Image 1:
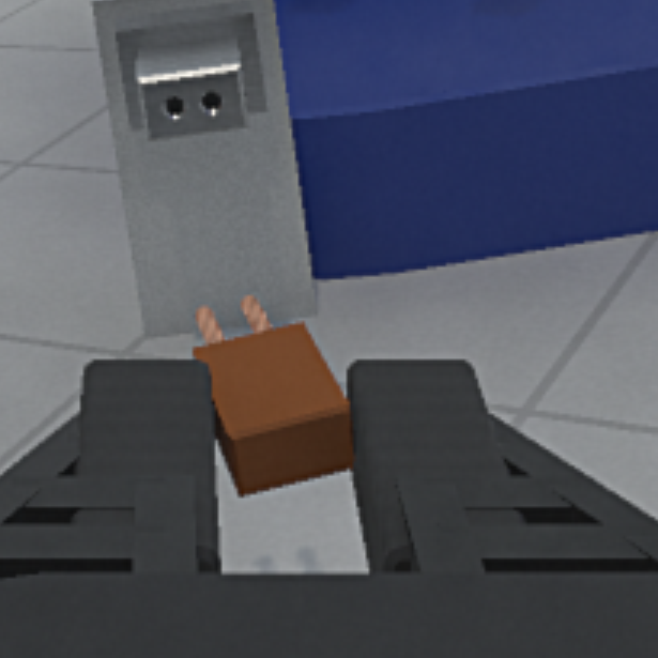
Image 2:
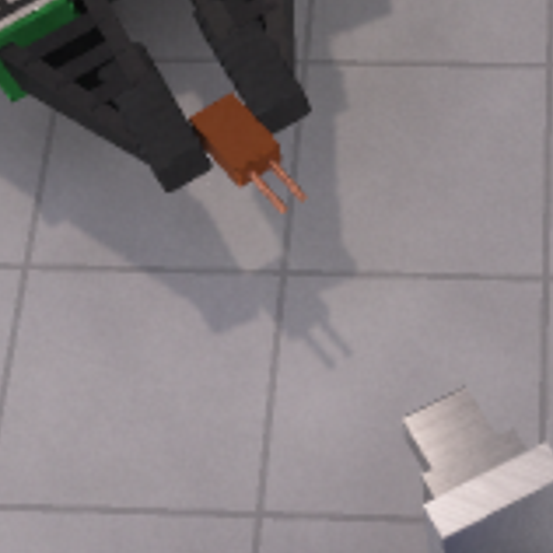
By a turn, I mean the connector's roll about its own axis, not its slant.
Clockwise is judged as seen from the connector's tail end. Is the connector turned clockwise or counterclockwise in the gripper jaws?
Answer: counterclockwise
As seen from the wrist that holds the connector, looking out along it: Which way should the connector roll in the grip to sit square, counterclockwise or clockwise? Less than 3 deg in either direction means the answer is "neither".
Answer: clockwise
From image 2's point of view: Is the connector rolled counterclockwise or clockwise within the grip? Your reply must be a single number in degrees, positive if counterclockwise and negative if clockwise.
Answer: -10
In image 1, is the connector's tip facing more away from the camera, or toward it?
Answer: away
